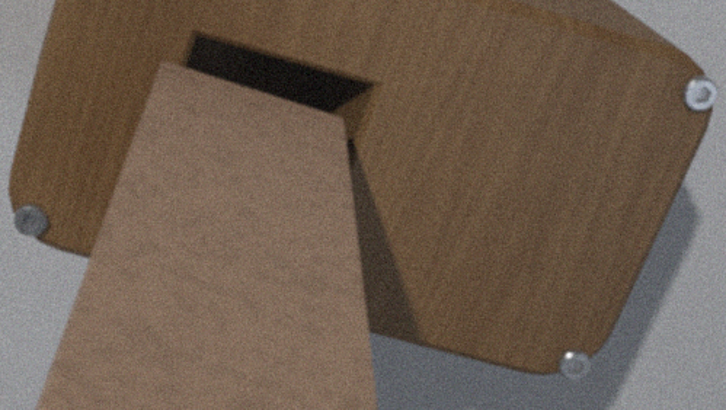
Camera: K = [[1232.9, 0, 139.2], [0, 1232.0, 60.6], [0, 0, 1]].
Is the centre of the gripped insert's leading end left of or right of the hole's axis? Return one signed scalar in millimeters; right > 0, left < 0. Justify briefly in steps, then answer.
Leading end at (223, 173), hole at (257, 146)
Gap along the axis ≈ 3.3 mm
Pushed straight in, it lands at (222, 165)
Its miss has a component of 38.2 px left
Scale that way ≈ 6.09 px/mm
Offset = 38.2 / 6.09 = 6.3 mm
=> -6.3
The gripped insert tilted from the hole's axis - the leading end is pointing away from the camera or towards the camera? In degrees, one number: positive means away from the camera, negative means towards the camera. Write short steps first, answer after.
Leading end at (223, 173)
50 mm back along its center line: (201, 321)
If it were straight, that would be at (249, 333)
The difference has a component of 18.9 px towards the camera
At about 7.13 px/mm, that's 18.9 / 7.13 = 2.7 mm
Its back end leans asin(2.7 / 50) = 3° that way, so its leading end points away from the camera
=> 3
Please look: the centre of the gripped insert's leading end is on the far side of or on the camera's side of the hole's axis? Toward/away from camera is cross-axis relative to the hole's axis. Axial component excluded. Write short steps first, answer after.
Leading end at (223, 173), hole at (257, 146)
Gap along the axis ≈ 3.3 mm
Pushed straight in, it lands at (222, 165)
Its miss has a component of 11.4 px away from the camera
Scale that way ≈ 5.61 px/mm
Offset = 11.4 / 5.61 = 2.0 mm
=> far side
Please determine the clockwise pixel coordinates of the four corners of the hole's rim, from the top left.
(196, 36), (376, 87), (315, 250), (142, 204)
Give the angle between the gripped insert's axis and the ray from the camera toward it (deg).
22°
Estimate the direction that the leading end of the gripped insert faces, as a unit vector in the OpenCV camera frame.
[0.12, -0.28, 0.95]
